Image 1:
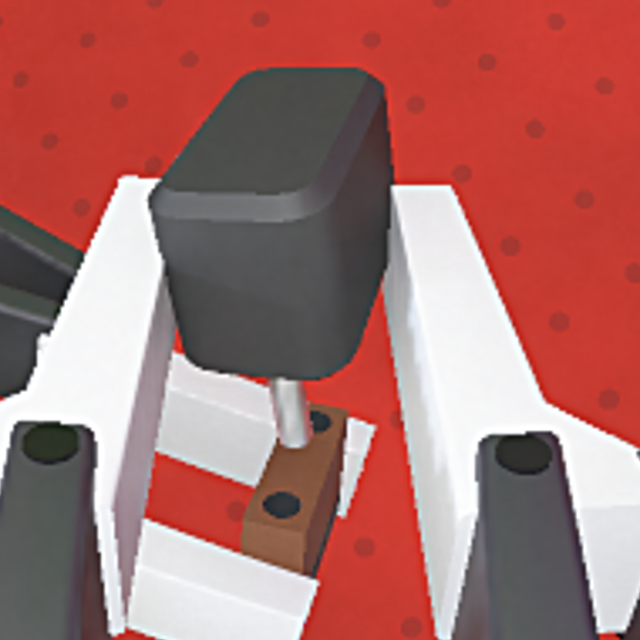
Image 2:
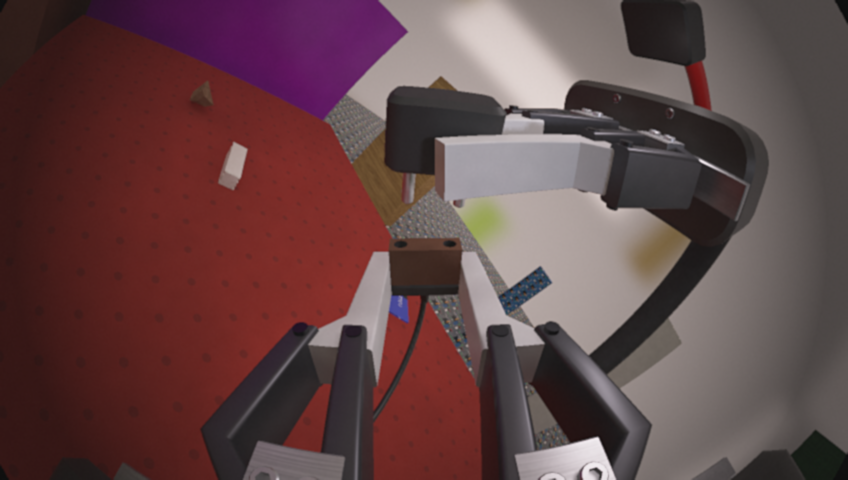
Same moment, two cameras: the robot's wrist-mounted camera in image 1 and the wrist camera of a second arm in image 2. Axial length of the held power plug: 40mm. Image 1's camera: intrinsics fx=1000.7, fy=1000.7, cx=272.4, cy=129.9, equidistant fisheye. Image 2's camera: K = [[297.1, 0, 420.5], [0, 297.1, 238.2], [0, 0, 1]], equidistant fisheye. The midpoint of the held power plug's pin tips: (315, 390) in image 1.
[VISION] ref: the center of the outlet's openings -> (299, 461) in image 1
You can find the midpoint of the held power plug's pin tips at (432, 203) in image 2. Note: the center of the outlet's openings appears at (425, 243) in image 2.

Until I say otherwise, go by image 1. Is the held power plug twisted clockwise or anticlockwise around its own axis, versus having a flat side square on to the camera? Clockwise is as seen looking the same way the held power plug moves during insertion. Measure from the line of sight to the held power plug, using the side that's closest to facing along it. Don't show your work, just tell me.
clockwise
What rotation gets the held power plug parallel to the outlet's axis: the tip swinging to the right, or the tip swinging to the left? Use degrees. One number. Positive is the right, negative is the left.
-10.0
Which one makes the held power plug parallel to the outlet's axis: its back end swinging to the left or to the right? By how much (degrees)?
right, 10.0°
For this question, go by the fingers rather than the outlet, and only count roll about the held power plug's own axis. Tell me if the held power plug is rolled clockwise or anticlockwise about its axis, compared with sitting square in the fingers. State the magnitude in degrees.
clockwise, 16.3°
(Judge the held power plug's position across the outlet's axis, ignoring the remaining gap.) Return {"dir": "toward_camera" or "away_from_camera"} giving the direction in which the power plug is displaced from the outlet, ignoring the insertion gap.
{"dir": "toward_camera"}
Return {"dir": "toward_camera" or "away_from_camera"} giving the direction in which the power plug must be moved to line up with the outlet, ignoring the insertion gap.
{"dir": "away_from_camera"}
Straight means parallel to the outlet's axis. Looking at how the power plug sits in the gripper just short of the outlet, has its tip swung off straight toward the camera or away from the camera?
Its tip has swung 2.8° away from the camera.
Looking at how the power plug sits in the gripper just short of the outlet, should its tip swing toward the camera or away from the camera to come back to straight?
Its tip should swing 2.8° toward the camera.
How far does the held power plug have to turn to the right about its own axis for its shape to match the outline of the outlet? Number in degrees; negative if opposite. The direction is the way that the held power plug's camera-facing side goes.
1.6
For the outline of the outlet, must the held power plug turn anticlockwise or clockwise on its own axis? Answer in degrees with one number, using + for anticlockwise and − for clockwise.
1.6
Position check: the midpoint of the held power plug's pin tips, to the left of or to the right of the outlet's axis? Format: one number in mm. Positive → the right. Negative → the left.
2
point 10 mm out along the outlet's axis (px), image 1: (302, 410)
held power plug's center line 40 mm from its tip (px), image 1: (272, 124)
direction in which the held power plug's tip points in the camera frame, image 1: [0.14, 0.89, 0.43]
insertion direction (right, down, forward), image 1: [-0.03, 0.91, 0.41]
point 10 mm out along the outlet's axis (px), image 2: (425, 220)
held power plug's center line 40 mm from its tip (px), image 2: (447, 95)
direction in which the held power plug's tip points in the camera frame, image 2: [-0.09, 0.76, 0.64]
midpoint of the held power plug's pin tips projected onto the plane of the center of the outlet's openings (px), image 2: (431, 240)
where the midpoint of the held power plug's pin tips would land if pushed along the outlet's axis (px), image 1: (309, 476)
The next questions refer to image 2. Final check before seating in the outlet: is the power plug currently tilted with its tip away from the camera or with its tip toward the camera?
It is tilted with its tip 9.0° away from the camera.
